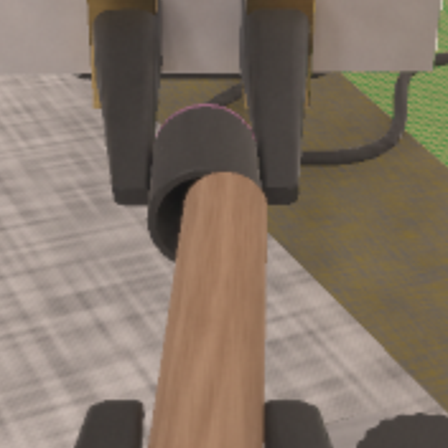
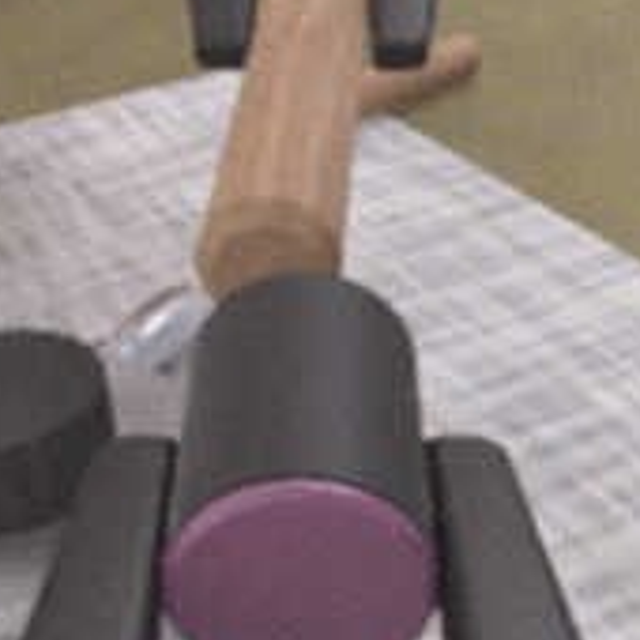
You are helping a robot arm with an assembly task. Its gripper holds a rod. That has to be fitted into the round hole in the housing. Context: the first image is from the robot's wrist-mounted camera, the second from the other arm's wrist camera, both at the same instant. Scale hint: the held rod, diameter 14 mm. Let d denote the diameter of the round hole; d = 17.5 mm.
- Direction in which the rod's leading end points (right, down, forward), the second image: [-0.07, 0.50, -0.86]
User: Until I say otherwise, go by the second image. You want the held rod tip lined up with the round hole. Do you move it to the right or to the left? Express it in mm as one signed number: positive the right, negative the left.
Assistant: 4
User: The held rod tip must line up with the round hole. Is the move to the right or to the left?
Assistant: Right
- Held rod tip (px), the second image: [266, 274]
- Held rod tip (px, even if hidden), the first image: [226, 203]
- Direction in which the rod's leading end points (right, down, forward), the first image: [0.07, -0.58, 0.81]
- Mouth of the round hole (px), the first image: [205, 221]
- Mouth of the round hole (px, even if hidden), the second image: [303, 365]
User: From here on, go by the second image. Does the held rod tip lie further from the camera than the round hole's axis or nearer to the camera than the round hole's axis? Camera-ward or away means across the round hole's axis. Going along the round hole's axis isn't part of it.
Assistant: Nearer
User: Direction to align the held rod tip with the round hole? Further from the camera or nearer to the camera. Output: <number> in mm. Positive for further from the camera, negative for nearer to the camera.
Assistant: 6
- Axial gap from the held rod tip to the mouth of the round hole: 5 mm
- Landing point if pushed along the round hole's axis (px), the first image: [225, 189]
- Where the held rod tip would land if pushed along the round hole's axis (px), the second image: [264, 306]
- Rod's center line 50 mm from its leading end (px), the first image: [210, 389]
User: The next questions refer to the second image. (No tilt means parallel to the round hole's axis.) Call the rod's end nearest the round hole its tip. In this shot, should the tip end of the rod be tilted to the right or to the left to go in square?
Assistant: It should be tilted to the right.
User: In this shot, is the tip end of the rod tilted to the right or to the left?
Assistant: It's tilted to the left.
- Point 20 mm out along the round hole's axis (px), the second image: [305, 253]
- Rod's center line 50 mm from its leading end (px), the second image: [303, 73]
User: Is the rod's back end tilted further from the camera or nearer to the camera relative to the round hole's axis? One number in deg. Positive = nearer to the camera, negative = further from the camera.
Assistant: -2.4
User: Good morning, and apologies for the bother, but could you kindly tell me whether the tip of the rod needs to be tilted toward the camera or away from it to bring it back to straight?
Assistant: Away
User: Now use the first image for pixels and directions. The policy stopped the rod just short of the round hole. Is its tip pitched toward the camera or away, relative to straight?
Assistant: Its tip is pitched toward the camera.
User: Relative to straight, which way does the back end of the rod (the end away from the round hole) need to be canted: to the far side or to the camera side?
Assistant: Camera side
